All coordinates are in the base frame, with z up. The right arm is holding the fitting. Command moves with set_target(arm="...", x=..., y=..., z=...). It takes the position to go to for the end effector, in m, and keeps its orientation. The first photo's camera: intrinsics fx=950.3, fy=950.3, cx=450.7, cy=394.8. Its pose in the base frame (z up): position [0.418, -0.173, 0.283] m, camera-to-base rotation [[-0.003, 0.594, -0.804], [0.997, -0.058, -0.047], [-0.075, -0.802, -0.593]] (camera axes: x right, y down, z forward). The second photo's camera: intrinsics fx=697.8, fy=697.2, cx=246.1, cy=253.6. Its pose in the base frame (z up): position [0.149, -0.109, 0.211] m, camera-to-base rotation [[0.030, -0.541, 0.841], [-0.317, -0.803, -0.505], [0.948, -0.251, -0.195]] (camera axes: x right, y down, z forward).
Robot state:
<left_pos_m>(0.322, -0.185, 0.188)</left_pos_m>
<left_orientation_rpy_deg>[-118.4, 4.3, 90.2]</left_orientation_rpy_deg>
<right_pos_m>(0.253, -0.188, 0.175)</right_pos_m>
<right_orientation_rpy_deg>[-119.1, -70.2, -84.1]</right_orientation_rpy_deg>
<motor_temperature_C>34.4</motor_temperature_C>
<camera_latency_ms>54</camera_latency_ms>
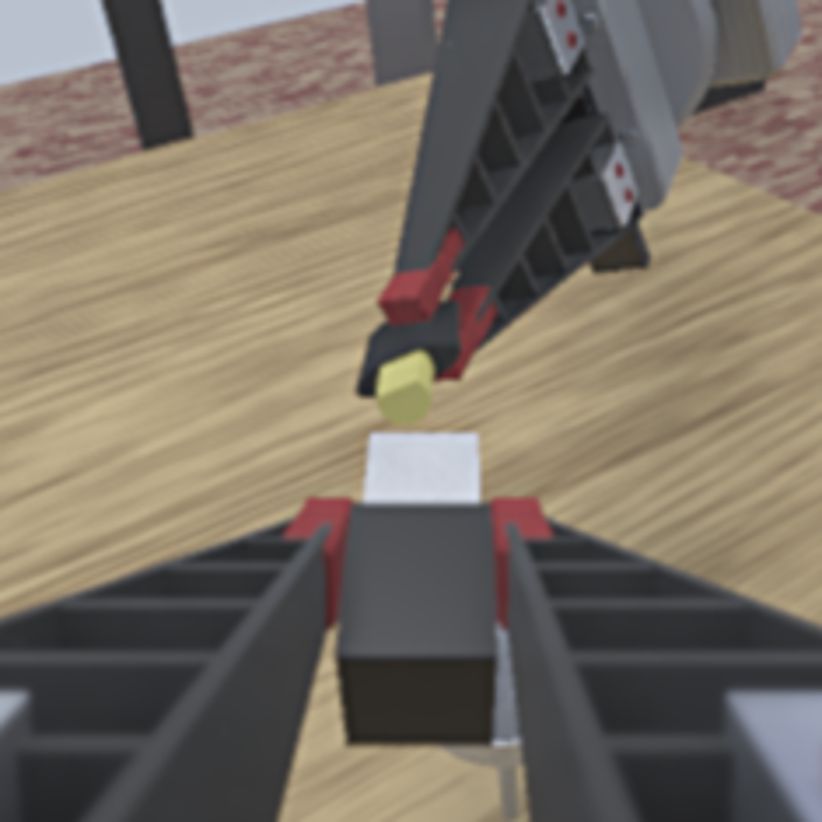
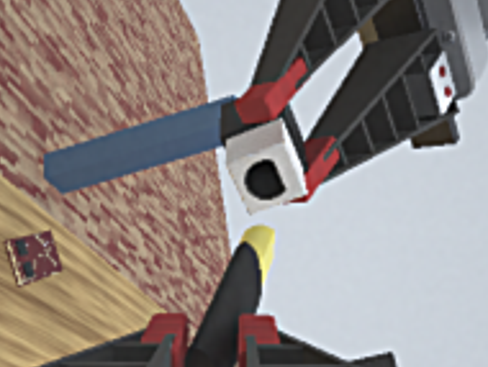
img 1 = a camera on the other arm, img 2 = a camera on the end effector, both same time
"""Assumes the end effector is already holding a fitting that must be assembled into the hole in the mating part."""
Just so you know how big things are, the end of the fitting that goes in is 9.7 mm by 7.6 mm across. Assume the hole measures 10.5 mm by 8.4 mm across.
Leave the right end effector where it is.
set_target(arm="right", x=0.253, y=-0.188, z=0.175)
